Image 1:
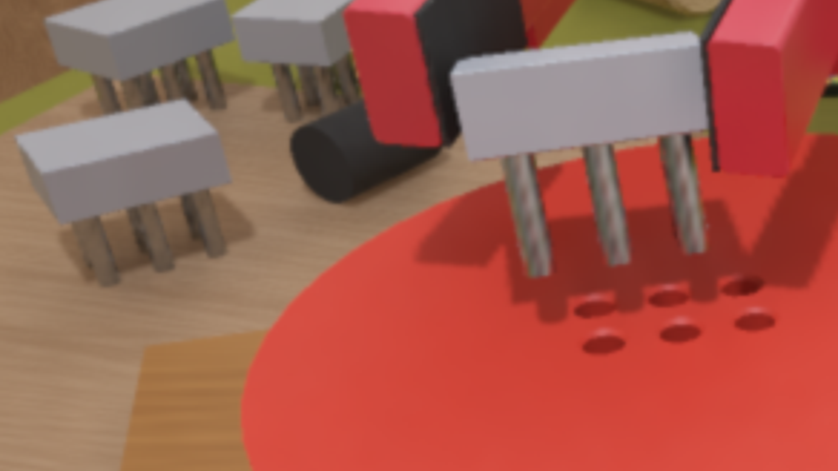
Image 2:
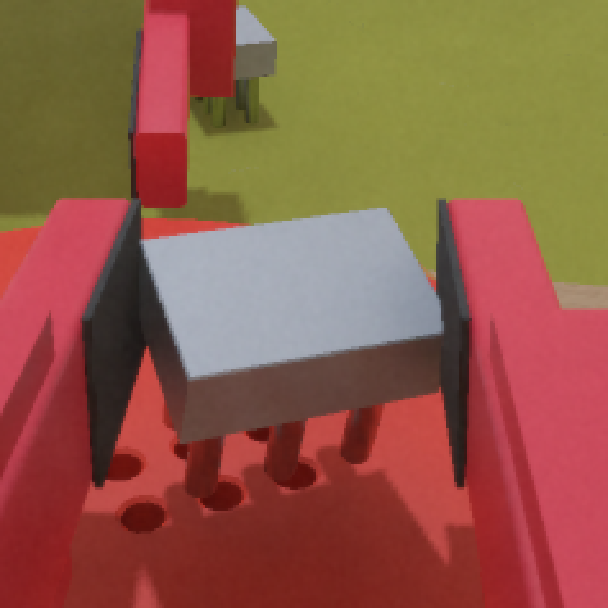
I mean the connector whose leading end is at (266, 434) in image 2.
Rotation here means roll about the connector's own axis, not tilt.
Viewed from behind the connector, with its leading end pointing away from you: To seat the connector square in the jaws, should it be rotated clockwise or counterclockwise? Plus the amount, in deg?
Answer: Clockwise, 21.1 degrees
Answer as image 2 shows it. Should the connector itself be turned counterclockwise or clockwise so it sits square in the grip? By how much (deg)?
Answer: Clockwise, 21.1 degrees
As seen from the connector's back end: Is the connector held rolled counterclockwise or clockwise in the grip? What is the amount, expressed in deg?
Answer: Counterclockwise, 21.1 degrees
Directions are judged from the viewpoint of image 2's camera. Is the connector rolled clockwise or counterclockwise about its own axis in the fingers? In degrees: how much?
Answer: Counterclockwise, 21.1 degrees
